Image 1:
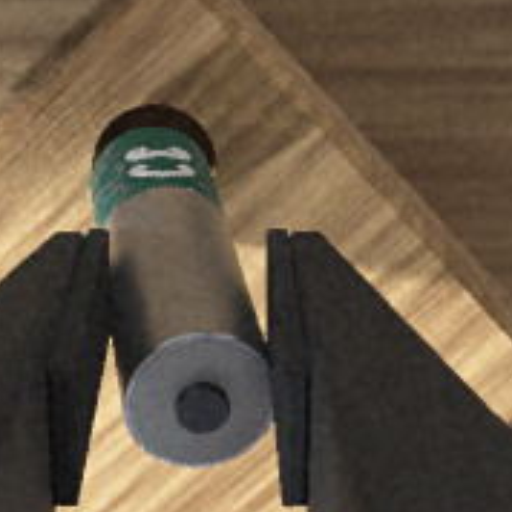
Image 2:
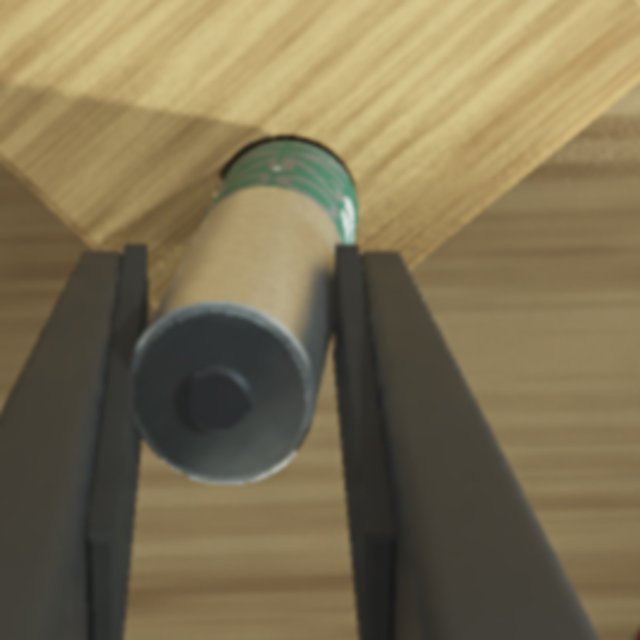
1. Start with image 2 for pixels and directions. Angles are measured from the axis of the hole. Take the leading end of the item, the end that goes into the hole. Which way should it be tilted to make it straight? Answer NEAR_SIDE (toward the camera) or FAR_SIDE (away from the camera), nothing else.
NEAR_SIDE
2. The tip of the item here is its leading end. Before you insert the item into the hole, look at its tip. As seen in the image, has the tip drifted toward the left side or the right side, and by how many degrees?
The right side, 6.8 degrees
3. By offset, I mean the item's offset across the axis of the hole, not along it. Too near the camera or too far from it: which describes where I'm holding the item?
Too near the camera.
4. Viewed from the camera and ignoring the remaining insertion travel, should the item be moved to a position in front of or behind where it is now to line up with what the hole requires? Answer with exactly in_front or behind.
behind
